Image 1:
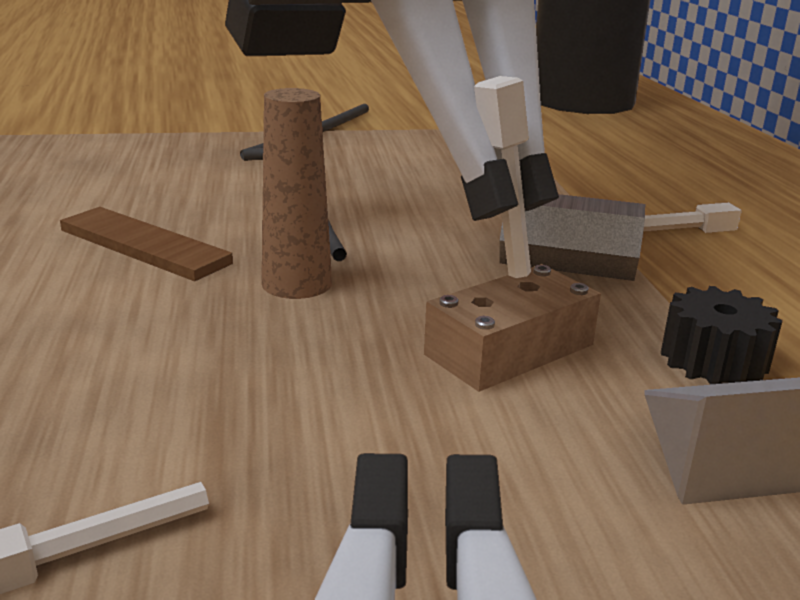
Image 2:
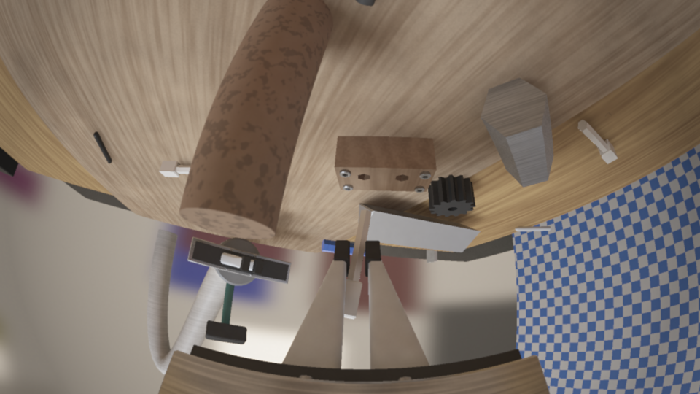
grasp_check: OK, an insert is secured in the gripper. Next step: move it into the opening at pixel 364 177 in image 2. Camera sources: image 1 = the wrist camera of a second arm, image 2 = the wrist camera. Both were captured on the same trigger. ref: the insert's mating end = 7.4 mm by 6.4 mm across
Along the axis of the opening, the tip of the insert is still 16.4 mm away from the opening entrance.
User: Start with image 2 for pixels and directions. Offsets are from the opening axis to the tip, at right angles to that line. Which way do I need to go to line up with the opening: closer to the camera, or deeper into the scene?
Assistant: Closer to the camera.

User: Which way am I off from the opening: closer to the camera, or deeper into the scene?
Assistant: Deeper into the scene.

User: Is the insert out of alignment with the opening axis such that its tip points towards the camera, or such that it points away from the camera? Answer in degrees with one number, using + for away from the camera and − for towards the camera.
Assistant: 8.5

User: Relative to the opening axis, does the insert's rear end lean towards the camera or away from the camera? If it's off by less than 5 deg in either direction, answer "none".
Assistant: Towards
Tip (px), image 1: (519, 273)
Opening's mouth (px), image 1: (482, 302)
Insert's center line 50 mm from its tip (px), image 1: (502, 122)
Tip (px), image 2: (366, 212)
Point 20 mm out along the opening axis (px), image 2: (362, 209)
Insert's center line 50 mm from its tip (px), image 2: (350, 293)
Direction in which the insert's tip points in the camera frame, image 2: [0.19, -0.84, 0.51]
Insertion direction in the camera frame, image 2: [0.06, -0.92, 0.39]
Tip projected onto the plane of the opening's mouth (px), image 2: (367, 188)
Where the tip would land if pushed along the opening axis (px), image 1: (515, 317)

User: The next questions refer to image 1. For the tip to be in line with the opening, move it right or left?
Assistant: Left

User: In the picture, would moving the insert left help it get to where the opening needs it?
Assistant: Yes
